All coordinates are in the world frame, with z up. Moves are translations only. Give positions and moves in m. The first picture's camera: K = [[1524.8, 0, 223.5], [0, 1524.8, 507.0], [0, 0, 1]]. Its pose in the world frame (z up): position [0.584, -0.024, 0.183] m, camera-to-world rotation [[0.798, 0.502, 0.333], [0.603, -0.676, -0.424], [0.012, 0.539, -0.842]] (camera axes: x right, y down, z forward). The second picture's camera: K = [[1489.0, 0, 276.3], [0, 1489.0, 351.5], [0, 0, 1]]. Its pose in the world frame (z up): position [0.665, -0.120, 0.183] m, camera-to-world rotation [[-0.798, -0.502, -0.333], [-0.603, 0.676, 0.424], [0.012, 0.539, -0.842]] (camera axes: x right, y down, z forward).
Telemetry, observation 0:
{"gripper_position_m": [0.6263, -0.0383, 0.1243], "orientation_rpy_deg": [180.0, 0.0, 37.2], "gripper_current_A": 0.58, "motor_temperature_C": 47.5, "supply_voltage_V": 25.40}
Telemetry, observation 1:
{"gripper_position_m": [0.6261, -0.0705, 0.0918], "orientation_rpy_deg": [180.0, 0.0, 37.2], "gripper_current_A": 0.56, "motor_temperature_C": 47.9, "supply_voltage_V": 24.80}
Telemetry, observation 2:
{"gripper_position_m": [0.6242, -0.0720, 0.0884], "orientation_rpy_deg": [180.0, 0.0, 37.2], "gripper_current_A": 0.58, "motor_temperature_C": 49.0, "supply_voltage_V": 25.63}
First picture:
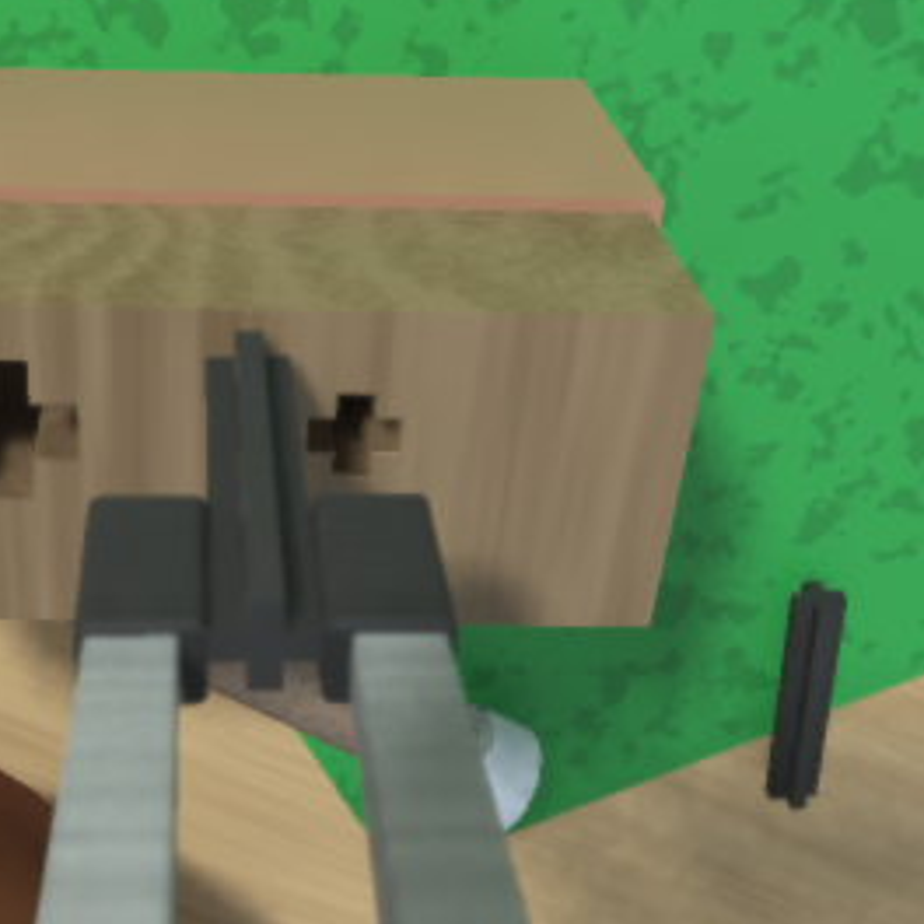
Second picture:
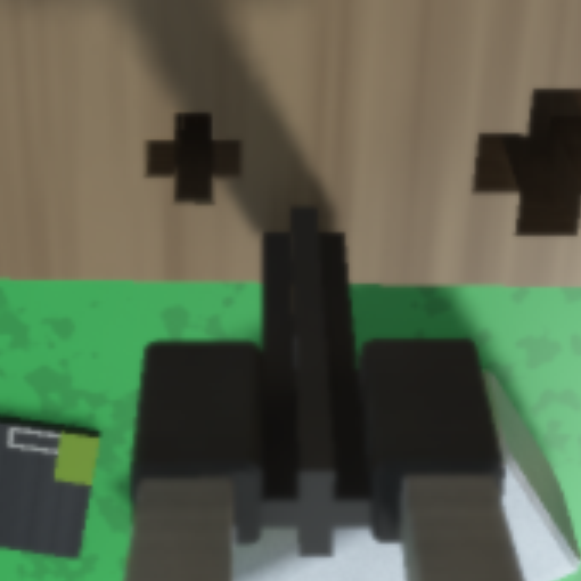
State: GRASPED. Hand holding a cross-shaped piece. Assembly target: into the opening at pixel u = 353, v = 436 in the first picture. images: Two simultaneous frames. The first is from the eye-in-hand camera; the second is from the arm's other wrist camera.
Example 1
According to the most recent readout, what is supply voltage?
25.63 V

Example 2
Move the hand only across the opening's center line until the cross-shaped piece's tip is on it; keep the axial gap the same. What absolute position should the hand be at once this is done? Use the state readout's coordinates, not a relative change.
[0.6366, -0.0724, 0.0884]

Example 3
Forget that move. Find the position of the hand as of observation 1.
[0.6261, -0.0705, 0.0918]
